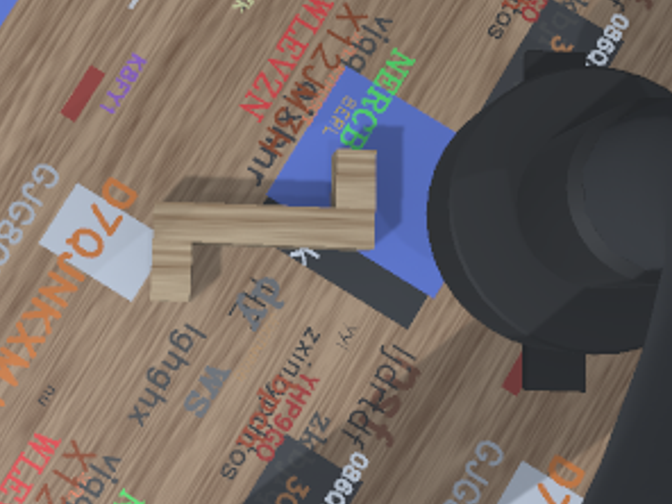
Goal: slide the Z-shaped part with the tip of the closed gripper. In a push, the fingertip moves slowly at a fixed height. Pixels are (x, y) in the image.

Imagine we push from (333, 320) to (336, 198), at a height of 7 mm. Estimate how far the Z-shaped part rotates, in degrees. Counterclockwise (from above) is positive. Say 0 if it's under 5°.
28
